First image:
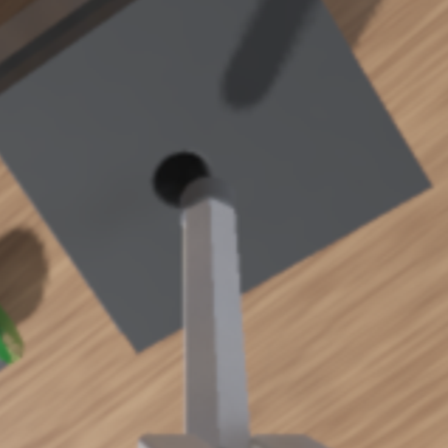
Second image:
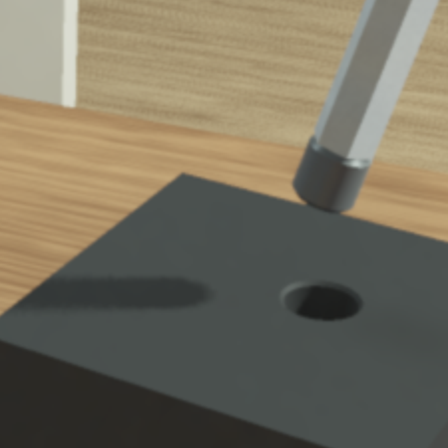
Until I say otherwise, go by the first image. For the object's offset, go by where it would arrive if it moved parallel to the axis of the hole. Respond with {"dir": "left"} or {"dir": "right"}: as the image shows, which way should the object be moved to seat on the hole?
{"dir": "left"}
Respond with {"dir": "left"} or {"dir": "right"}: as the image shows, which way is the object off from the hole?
{"dir": "right"}
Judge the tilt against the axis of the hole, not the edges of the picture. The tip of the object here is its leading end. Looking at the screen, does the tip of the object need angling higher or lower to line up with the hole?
Lower
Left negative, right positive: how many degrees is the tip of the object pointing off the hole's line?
6°
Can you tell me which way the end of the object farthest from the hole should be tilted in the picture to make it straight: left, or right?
Right
